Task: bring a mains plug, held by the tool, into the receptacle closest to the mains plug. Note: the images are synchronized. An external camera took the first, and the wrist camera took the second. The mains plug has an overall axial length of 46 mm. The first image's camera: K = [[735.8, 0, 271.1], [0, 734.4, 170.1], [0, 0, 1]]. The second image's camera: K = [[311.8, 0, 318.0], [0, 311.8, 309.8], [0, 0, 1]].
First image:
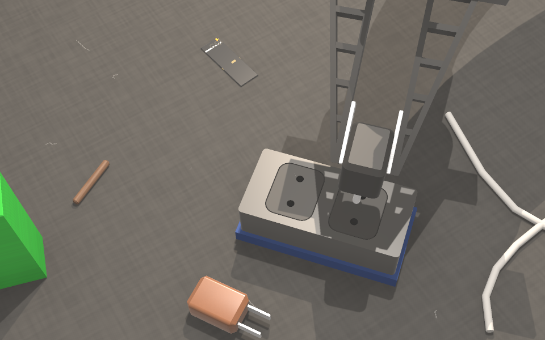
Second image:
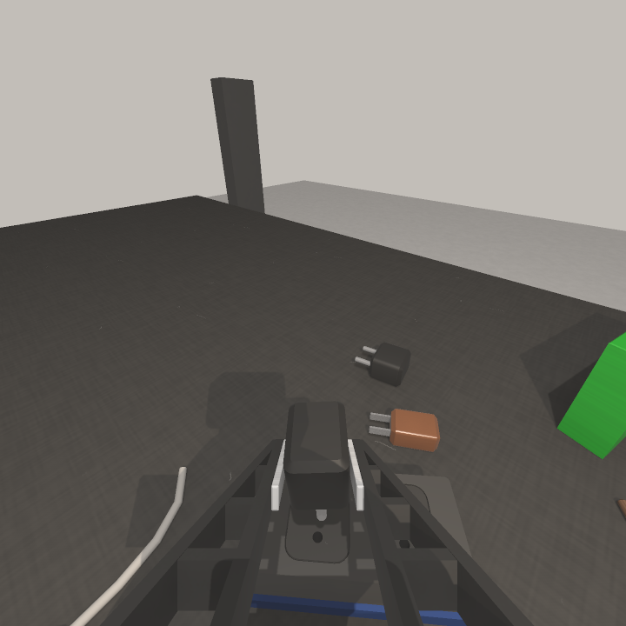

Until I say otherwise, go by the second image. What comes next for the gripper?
Tilt the mains plug's back end 3° right, pivoting on its tip. Twist it 4° clockwise, as seen from its back end. Shift the mains plug 1.2 mm left and 1.5 mm away from the camera. Then push it straight in.
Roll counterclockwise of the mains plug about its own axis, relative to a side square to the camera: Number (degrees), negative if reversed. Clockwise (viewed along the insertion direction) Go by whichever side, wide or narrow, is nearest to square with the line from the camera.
-4
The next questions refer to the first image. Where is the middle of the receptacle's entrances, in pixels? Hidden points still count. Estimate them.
[358, 208]
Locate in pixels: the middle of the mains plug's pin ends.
[359, 187]
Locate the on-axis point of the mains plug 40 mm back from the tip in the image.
[368, 151]
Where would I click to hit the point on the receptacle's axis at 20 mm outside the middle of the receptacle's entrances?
[360, 192]
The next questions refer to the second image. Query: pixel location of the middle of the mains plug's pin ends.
[321, 493]
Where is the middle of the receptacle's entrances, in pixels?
[319, 515]
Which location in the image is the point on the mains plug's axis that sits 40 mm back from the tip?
[316, 438]
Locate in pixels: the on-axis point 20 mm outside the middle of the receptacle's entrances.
[319, 494]
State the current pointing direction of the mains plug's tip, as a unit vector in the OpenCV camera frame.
[0.05, 0.86, 0.51]
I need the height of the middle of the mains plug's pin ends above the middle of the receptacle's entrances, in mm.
23.0 mm
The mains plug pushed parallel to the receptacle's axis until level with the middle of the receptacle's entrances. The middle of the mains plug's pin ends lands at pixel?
[321, 518]
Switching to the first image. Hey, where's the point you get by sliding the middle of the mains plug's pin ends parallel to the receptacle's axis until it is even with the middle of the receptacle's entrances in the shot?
[356, 206]
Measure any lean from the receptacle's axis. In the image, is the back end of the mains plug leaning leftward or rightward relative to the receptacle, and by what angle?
Rightward, 3°
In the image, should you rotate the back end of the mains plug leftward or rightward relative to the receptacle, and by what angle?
Leftward, 3°
